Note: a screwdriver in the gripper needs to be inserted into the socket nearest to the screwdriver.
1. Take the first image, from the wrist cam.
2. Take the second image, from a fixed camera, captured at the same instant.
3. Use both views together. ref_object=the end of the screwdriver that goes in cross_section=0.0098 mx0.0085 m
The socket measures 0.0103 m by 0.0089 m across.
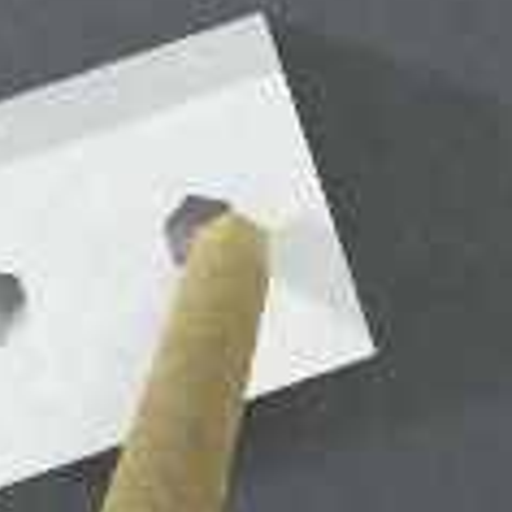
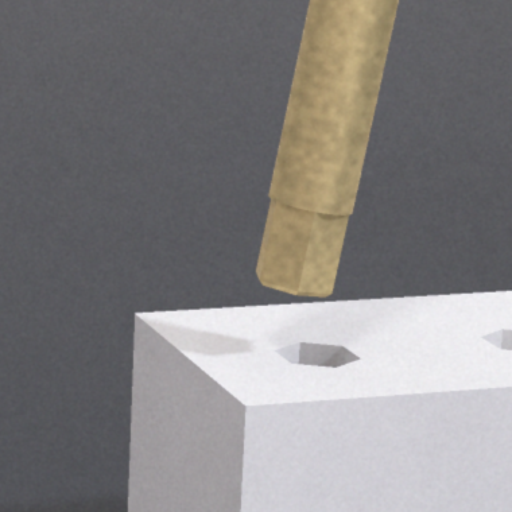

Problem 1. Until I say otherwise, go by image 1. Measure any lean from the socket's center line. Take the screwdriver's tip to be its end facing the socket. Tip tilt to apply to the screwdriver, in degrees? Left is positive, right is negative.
+10°

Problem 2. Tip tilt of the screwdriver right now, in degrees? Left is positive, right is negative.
-10°

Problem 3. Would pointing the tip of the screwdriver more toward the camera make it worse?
Yes

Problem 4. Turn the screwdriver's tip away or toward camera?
away

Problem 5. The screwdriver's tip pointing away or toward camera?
toward

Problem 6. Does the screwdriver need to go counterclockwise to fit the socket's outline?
Yes

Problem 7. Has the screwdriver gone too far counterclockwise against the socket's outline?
No

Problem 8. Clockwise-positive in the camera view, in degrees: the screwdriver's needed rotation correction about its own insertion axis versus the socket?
-18°

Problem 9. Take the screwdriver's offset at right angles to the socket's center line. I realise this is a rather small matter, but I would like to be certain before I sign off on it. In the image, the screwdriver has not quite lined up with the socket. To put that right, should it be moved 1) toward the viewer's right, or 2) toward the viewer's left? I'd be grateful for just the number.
2
